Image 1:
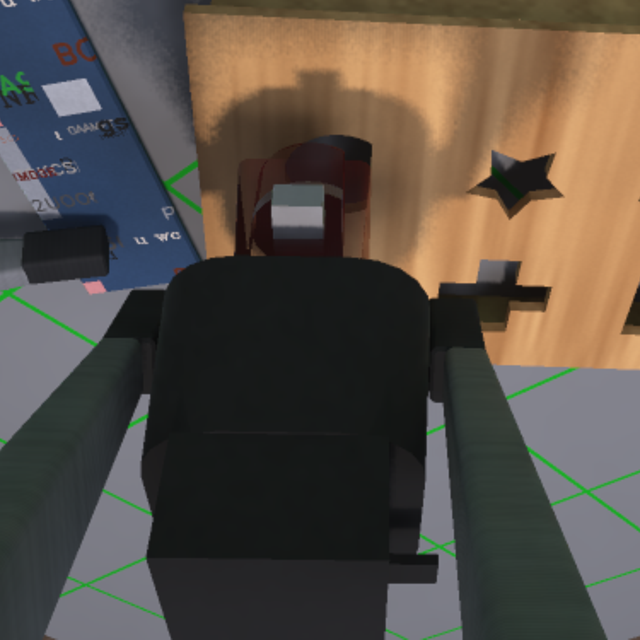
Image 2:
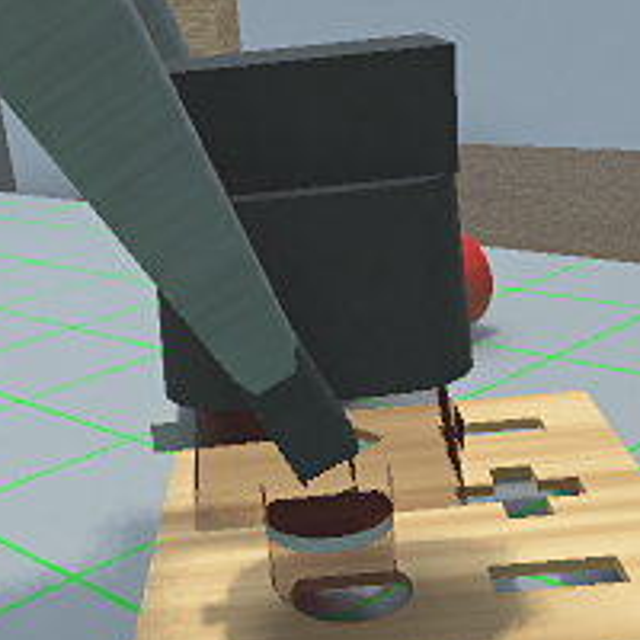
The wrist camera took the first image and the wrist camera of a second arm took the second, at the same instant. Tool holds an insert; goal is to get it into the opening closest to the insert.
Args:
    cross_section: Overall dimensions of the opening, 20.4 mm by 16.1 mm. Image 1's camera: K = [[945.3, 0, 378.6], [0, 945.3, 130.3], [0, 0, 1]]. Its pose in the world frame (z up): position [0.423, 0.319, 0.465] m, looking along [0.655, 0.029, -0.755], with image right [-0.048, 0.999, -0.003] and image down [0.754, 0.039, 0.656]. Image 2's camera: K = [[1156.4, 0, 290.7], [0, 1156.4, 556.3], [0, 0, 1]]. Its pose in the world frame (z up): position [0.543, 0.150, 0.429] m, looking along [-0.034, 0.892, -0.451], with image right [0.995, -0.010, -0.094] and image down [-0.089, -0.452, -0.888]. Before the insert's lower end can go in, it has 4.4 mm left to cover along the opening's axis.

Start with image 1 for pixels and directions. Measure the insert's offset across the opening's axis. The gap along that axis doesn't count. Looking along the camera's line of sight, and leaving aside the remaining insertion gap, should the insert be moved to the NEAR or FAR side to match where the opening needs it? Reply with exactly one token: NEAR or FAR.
FAR
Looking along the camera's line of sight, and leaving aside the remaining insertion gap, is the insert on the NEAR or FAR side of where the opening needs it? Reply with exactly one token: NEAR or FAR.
NEAR
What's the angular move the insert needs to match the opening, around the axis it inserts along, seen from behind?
2 degrees clockwise
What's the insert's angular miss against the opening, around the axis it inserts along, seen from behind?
2 degrees counterclockwise
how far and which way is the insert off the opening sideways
4.6 mm left
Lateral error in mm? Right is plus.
-4.6 mm
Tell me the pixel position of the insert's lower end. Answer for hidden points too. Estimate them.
[313, 181]
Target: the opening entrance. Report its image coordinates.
[338, 175]
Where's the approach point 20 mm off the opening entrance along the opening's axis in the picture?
[334, 256]
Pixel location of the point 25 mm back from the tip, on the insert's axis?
[304, 288]
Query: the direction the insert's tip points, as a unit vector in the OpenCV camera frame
[0.00, -0.66, 0.75]
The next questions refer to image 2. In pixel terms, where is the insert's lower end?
[334, 581]
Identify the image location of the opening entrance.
[351, 591]
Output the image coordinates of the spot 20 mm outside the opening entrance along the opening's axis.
[342, 479]
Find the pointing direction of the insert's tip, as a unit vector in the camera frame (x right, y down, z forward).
[0.09, 0.89, 0.45]
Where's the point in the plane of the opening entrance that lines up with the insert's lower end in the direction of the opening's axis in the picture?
[336, 605]
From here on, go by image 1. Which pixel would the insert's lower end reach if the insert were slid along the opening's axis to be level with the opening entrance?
[314, 164]
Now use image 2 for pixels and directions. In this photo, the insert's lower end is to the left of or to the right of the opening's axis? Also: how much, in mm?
2.6 mm left
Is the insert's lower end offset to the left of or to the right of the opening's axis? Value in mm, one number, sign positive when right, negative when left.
-2.6
